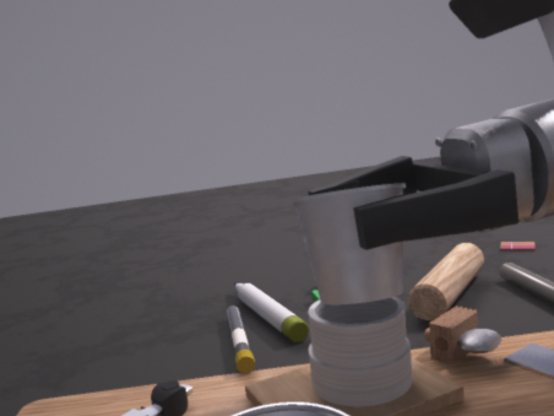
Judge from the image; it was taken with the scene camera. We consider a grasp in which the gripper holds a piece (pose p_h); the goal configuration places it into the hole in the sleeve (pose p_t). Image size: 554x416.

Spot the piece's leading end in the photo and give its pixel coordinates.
(361, 296)
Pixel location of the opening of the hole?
(356, 307)
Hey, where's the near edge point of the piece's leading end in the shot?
(361, 302)
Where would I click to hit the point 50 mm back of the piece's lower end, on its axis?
(349, 204)
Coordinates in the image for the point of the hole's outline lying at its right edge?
(398, 304)
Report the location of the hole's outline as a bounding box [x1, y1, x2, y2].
[314, 292, 398, 323]
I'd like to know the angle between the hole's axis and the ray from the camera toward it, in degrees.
69°
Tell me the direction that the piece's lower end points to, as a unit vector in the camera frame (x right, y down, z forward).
[0.14, 0.99, 0.04]
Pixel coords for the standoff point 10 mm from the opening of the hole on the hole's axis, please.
(354, 290)
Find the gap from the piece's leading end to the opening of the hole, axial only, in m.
0.009 m
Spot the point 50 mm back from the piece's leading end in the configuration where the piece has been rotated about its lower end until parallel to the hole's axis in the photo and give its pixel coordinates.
(355, 205)
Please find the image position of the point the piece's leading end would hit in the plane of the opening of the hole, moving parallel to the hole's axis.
(362, 312)
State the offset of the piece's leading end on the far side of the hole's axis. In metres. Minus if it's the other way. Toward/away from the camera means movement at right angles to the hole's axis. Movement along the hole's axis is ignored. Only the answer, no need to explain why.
-0.009
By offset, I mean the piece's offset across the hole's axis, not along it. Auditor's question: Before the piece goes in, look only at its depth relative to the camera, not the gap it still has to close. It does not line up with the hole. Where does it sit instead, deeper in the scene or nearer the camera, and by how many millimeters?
Nearer the camera, 9 mm
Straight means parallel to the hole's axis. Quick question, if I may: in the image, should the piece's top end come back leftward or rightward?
It should come back 4° rightward.
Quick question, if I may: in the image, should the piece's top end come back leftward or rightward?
It should come back 4° rightward.
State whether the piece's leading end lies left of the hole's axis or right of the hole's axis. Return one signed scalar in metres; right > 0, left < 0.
0.003
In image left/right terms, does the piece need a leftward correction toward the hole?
Yes
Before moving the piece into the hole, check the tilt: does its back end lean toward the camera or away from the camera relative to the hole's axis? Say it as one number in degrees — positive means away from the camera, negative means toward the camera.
13
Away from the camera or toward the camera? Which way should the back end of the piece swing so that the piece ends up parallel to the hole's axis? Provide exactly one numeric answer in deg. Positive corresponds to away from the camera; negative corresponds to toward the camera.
-13
